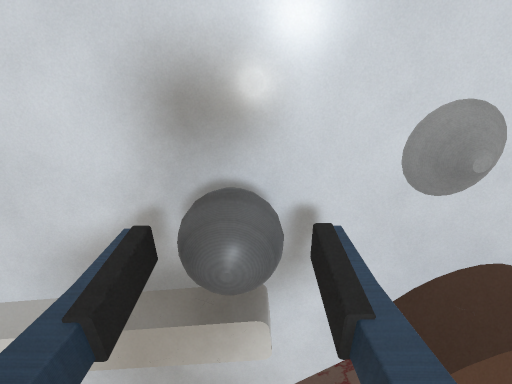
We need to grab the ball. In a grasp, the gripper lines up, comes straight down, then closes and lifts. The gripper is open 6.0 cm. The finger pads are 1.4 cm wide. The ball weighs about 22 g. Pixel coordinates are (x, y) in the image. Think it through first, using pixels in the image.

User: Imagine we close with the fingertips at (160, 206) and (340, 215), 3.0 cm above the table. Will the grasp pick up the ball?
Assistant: Way in: clear.
The fingers overlap it by 0.7 cm from their tips.
They meet a corner or a slope.
That's too steep for friction to hold.
Answer: No
